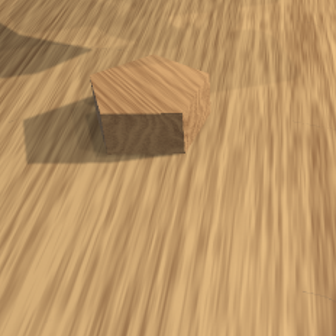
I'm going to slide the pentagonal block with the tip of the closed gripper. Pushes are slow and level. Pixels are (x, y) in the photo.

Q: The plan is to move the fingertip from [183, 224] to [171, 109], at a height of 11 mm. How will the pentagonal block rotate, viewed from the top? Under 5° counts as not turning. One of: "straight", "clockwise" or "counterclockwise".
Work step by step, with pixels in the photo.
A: In the photo, it goes mostly up.
The center of mass is at [149, 104]. Projected to the push's height, it's at [148, 98].
The push's line passes right of the center of mass.
Pushing up, right of the center of mass, turns it counterclockwise.
Answer: counterclockwise
